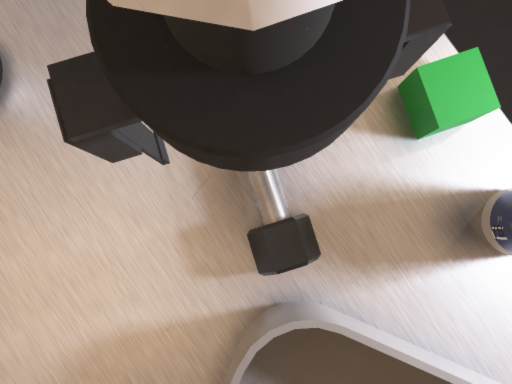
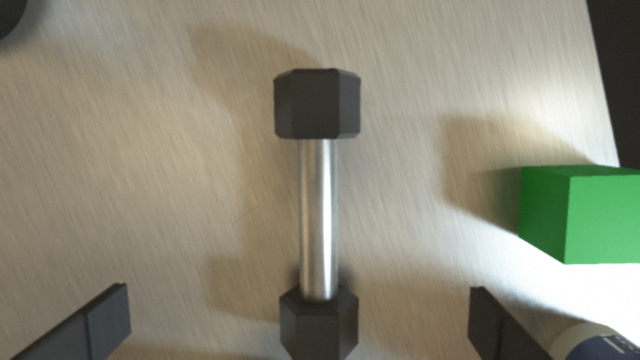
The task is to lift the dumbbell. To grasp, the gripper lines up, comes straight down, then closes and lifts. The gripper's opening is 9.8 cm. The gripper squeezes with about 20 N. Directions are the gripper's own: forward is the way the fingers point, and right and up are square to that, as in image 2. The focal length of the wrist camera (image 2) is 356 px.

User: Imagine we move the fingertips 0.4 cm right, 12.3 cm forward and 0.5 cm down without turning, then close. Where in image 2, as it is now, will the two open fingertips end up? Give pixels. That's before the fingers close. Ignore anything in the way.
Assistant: (244, 216) and (398, 217)

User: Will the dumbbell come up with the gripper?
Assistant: Yes.
